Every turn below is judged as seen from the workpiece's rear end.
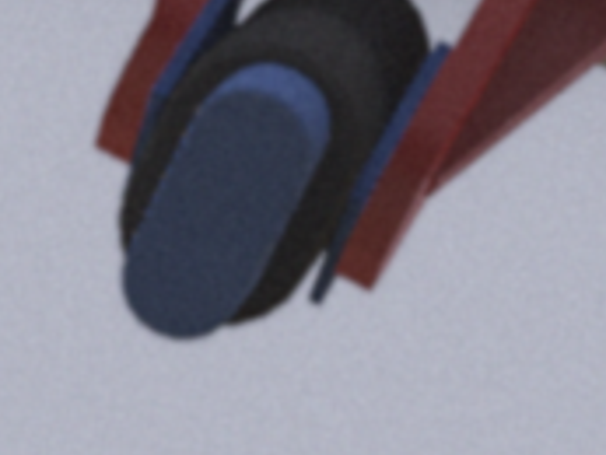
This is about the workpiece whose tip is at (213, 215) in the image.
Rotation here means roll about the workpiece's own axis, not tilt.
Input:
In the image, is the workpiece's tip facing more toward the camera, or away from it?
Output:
toward
